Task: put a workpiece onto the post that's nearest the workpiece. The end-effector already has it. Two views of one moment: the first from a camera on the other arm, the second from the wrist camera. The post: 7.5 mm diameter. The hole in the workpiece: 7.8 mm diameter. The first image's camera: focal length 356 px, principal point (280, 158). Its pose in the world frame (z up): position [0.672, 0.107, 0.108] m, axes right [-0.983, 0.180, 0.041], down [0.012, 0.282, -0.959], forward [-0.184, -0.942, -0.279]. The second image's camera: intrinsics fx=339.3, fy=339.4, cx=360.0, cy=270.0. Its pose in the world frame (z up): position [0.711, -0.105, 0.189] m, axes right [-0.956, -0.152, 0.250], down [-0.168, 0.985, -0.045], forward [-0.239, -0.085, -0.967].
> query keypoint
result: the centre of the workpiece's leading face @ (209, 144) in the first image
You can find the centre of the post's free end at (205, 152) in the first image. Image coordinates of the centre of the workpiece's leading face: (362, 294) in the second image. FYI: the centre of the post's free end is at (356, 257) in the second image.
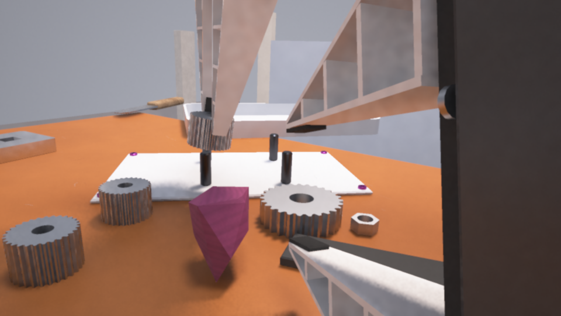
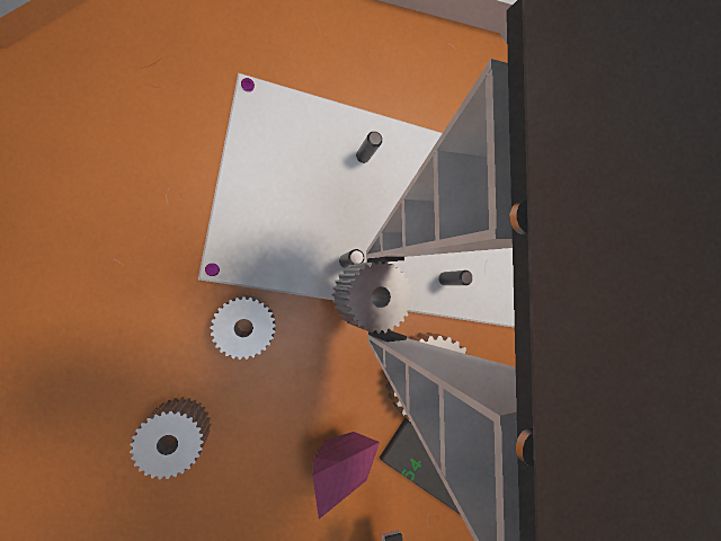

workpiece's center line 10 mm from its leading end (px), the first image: (211, 128)
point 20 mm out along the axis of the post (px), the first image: (204, 122)
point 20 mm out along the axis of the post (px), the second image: (369, 253)
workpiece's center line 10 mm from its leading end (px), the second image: (372, 295)
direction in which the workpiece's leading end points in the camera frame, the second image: [-0.37, 0.01, 0.93]
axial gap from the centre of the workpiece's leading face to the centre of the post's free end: 9.2 mm
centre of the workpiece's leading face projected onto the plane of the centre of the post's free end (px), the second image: (357, 294)
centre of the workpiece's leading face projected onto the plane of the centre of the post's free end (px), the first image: (209, 159)
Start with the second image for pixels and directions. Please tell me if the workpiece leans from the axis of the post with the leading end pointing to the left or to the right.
left
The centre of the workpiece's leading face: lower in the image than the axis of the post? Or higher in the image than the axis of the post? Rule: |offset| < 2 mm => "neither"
lower
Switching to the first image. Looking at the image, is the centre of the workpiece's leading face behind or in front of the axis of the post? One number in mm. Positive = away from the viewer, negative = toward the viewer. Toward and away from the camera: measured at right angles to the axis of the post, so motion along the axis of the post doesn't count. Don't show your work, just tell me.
-15.9
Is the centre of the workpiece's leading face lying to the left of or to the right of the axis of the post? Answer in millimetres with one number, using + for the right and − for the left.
2.3
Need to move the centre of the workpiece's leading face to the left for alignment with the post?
yes
